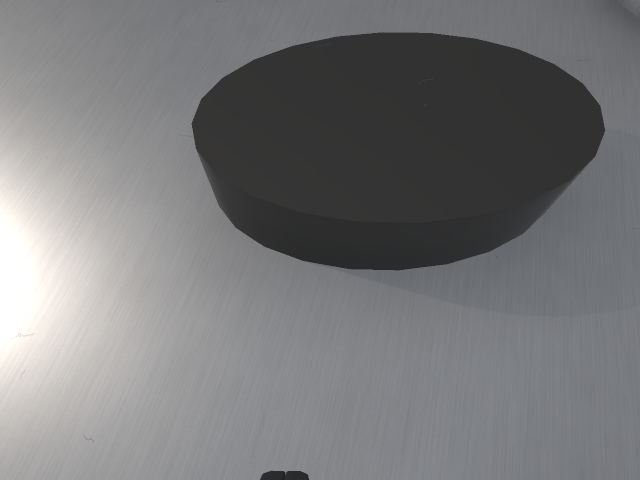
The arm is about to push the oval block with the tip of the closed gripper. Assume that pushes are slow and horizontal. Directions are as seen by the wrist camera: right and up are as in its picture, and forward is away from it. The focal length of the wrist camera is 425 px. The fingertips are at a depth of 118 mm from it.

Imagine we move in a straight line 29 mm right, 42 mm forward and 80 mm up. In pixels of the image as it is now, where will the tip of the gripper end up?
[372, 201]

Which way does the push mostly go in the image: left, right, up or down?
up

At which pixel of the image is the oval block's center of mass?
[390, 148]

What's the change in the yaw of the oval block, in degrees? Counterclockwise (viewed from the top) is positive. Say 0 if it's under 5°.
0
